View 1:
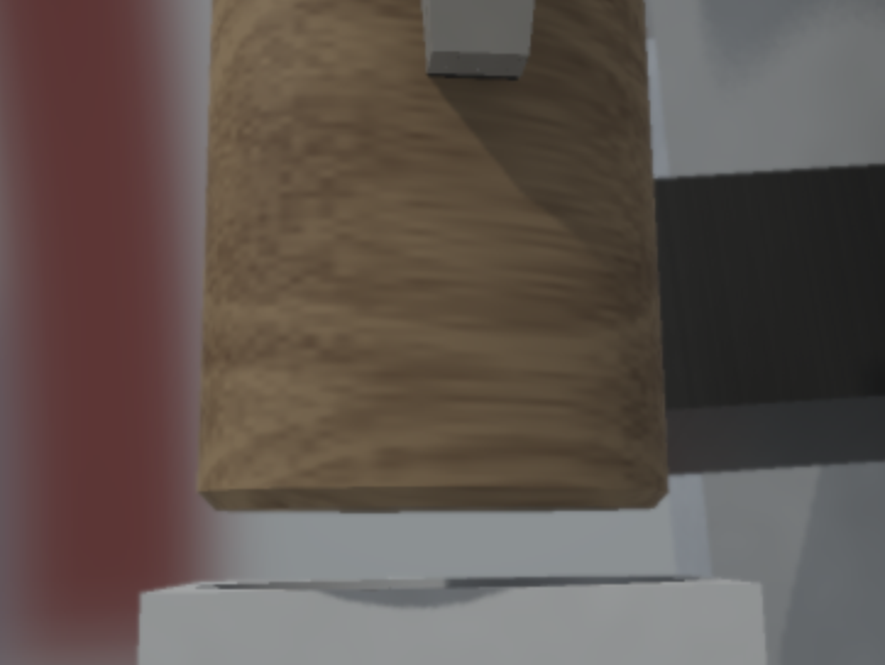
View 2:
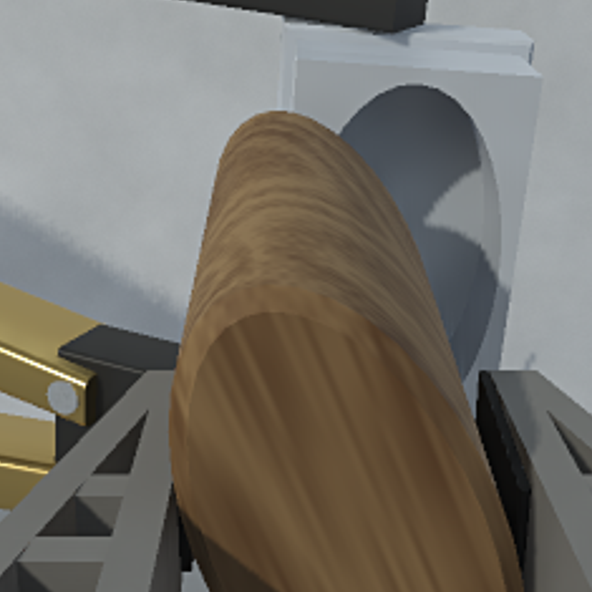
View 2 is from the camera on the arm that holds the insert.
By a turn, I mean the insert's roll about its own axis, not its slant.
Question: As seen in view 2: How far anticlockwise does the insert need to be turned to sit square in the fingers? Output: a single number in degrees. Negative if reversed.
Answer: -22
